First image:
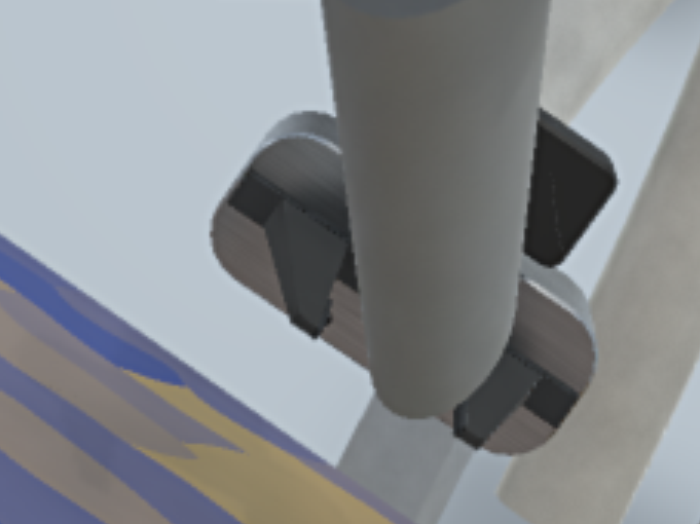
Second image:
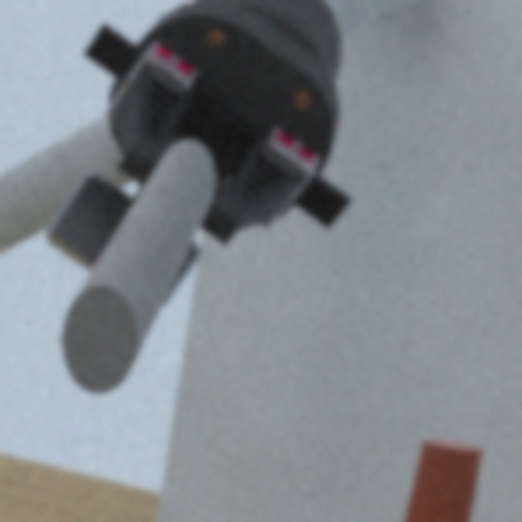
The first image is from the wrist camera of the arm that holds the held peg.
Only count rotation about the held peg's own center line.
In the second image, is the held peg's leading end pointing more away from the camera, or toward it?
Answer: toward

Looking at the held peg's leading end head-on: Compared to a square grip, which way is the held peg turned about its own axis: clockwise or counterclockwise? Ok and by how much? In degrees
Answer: counterclockwise, 30°

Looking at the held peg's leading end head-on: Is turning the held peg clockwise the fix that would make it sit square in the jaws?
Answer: yes
